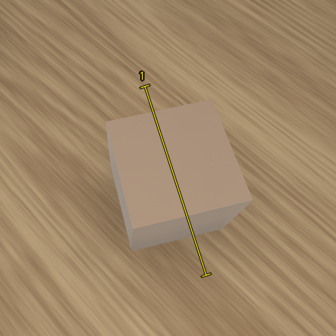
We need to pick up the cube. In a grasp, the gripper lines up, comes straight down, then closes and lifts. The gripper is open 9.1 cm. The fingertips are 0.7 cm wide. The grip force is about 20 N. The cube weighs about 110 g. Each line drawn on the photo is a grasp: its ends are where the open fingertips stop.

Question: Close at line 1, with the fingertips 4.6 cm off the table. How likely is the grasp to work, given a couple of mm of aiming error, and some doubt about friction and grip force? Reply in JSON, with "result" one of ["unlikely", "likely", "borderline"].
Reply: {"result": "likely"}
